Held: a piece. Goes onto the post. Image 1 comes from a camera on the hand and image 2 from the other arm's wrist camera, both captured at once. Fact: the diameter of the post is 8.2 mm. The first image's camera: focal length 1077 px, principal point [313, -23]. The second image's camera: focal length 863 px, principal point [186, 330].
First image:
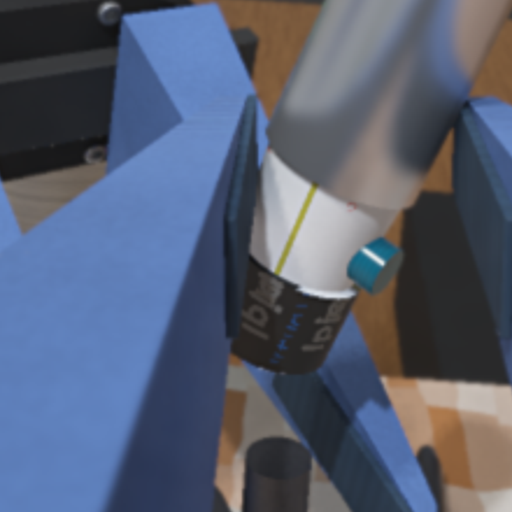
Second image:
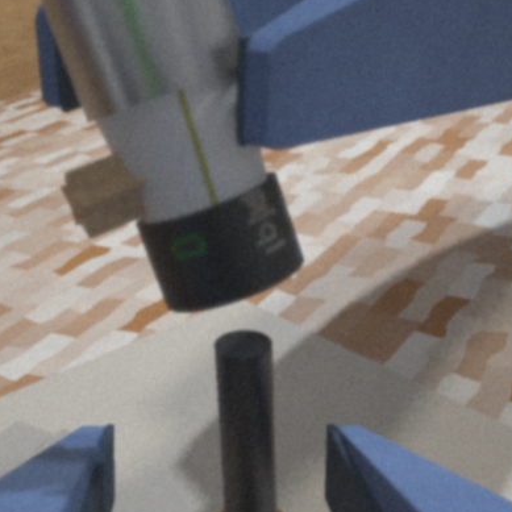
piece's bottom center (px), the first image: [260, 327]
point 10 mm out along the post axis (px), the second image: [240, 279]

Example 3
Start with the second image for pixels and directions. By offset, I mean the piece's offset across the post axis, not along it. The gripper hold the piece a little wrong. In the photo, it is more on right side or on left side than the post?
Left side

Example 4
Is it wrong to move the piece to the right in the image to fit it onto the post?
No
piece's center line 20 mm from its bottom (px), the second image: [181, 130]
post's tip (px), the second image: [243, 343]
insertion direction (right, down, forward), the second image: [0.07, 0.88, 0.47]
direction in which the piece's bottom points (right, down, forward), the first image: [-0.41, 0.89, 0.20]
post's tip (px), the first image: [278, 457]

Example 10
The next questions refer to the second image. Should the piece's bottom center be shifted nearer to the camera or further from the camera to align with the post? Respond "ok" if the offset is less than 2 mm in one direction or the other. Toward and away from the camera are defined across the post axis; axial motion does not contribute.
further

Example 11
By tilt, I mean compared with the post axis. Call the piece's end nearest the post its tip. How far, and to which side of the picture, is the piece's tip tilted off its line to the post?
16° to the right

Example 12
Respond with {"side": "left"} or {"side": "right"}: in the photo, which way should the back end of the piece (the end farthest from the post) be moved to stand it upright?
{"side": "right"}

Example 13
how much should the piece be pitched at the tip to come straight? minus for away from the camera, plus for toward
-11°

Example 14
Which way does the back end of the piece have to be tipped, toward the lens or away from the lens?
Toward the lens
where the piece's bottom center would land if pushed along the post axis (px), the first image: [253, 419]
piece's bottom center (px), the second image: [235, 284]
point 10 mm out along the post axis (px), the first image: [284, 383]
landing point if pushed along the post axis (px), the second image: [239, 373]
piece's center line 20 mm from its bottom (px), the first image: [325, 193]
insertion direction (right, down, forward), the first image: [-0.08, 0.98, 0.20]

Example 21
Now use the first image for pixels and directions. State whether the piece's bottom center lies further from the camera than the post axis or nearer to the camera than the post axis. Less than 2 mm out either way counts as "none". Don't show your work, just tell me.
further

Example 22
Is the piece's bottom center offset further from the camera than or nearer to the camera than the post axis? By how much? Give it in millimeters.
7 mm further
